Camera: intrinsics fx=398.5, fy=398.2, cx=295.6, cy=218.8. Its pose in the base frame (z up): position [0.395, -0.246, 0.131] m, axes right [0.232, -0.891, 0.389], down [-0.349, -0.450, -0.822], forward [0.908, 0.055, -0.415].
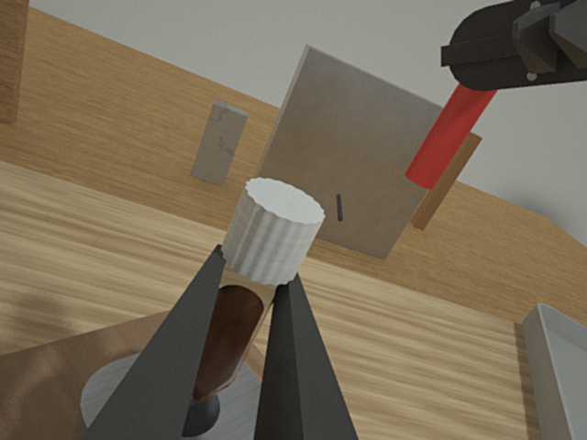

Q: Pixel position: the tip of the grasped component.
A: (197, 397)

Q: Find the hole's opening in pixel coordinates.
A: (187, 404)

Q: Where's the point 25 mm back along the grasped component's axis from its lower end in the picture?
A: (232, 318)

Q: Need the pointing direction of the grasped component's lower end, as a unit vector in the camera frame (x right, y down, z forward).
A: [-0.39, 0.82, 0.42]

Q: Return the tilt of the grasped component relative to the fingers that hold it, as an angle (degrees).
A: 90

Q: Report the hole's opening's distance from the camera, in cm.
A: 10.3 cm

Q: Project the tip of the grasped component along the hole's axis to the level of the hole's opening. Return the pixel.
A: (193, 405)

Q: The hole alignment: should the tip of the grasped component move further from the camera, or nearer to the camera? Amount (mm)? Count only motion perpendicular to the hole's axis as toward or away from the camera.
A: 0.3 mm nearer

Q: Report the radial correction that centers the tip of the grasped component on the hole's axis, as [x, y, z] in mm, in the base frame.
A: [-0.4, 1.5, 0.0]

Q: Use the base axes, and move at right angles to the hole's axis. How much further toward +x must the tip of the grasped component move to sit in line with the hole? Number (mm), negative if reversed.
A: -0.4

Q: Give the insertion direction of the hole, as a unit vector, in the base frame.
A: [0.00, 0.00, -1.00]

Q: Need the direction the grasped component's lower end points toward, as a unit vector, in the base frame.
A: [0.00, 0.00, -1.00]
